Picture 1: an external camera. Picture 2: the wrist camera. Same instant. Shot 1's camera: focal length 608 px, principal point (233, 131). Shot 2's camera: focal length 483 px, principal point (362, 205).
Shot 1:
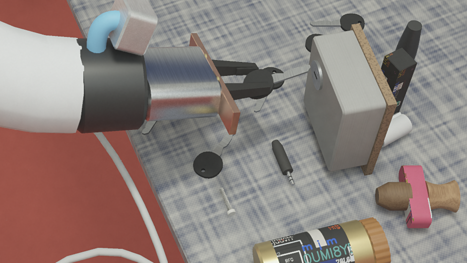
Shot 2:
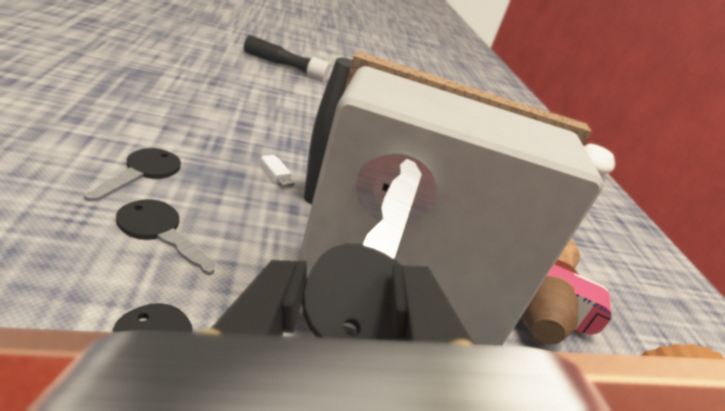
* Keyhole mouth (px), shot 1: (315, 75)
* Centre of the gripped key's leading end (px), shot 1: (310, 66)
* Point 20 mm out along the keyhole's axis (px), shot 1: (292, 79)
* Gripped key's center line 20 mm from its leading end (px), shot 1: (287, 74)
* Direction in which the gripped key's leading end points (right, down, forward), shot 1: [0.93, -0.30, -0.21]
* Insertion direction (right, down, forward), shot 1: [0.98, -0.18, 0.12]
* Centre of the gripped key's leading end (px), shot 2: (409, 163)
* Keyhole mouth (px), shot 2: (396, 190)
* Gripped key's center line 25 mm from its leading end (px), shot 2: (385, 229)
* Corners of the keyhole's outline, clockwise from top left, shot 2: (383, 182), (411, 191), (408, 198), (381, 190)
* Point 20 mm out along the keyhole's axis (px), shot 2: (389, 225)
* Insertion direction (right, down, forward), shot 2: [0.15, -0.51, 0.84]
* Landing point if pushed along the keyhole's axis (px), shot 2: (410, 154)
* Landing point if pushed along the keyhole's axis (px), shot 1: (317, 65)

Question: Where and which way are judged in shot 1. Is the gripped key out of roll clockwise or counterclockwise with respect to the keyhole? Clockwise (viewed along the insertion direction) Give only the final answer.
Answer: Clockwise

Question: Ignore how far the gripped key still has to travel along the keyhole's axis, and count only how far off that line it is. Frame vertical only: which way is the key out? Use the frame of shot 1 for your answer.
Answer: Toward the top

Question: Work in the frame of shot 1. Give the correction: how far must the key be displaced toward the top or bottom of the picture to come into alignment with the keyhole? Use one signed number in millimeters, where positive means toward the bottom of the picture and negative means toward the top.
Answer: +8.1 mm

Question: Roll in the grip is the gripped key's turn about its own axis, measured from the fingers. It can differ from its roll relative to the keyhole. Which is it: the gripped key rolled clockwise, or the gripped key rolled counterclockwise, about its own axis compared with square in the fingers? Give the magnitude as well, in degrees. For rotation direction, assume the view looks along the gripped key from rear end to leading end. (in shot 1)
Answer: 17.0 degrees clockwise

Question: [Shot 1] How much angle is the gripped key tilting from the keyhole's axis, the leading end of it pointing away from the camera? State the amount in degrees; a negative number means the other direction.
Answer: -18.8

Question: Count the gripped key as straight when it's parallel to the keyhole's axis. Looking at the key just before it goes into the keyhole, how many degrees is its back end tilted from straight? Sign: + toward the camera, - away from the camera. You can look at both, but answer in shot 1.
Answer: -18.8°

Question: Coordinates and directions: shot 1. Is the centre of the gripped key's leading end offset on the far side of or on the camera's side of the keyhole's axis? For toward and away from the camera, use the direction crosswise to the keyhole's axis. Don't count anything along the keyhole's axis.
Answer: Camera's side

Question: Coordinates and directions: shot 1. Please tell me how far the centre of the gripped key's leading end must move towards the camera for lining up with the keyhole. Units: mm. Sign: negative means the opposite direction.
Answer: -10.9

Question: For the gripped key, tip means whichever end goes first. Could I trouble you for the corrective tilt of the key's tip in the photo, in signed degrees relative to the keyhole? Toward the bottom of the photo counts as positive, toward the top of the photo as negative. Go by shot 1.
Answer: +8.9°

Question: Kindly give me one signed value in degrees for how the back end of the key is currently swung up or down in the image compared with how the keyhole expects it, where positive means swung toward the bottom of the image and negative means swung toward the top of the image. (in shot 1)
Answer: +8.9°
